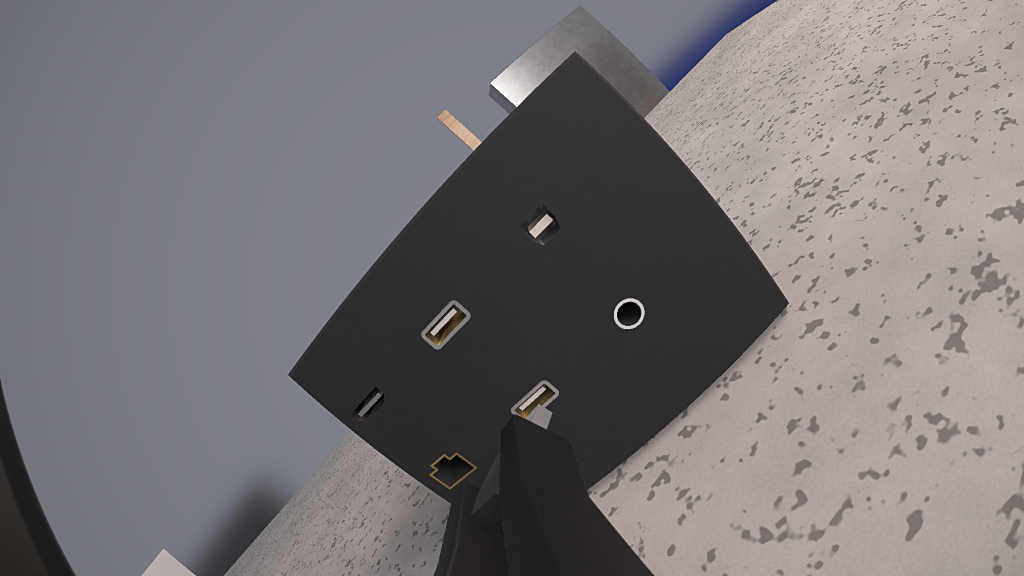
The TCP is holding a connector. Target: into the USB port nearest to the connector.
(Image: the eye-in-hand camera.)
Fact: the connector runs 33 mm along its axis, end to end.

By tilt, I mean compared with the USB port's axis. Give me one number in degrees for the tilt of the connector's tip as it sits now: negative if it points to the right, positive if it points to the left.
-16.9°

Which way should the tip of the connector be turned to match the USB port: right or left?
Left

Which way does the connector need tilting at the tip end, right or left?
Left

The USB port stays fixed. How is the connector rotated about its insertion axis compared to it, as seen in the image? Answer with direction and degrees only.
counterclockwise 12.3 degrees

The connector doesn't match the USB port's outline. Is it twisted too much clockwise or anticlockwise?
anticlockwise

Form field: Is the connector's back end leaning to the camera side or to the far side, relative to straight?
The back end leans 4.5° to the far side.

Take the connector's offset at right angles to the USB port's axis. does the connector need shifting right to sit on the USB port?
yes
